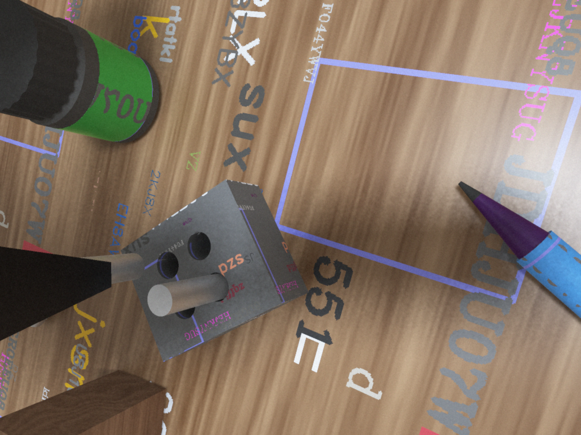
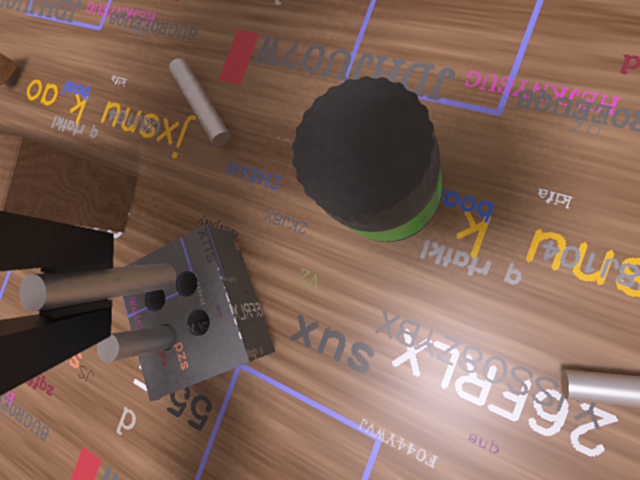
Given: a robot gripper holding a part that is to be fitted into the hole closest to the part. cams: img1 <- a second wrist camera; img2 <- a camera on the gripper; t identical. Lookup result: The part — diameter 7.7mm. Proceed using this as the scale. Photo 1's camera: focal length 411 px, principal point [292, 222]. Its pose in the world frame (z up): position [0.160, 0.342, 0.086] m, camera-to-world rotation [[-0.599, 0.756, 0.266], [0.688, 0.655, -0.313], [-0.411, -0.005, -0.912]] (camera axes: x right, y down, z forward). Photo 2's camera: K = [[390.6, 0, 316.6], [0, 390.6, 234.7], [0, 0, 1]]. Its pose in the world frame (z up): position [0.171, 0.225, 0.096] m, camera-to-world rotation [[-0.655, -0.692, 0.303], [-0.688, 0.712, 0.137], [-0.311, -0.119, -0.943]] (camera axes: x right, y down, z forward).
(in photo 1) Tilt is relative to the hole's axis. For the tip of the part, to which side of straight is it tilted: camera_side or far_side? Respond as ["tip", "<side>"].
["tip", "far_side"]
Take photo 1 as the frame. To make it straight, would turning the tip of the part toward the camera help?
Yes
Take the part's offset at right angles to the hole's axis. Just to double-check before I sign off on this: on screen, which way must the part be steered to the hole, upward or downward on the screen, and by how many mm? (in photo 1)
Downward, 0.9 mm
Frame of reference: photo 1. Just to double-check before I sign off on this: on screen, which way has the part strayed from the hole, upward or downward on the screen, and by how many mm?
Upward, 0.9 mm
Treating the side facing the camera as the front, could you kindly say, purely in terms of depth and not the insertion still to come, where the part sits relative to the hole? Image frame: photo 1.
Behind it
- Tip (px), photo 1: [133, 266]
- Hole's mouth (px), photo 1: [167, 265]
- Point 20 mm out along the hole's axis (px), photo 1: [116, 272]
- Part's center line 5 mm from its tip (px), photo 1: [121, 268]
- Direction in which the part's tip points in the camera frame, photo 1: [0.31, 0.01, 0.95]
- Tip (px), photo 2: [165, 275]
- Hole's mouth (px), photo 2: [186, 283]
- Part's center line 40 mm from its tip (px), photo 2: [33, 292]
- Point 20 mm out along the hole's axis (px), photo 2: [142, 283]
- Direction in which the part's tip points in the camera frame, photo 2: [0.31, 0.01, 0.95]
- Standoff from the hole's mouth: 11.5 mm
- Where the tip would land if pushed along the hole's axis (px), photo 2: [189, 276]
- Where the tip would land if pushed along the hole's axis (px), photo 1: [161, 263]
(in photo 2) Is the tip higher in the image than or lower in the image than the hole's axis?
Higher
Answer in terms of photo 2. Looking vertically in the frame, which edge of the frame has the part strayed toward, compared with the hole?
The top edge
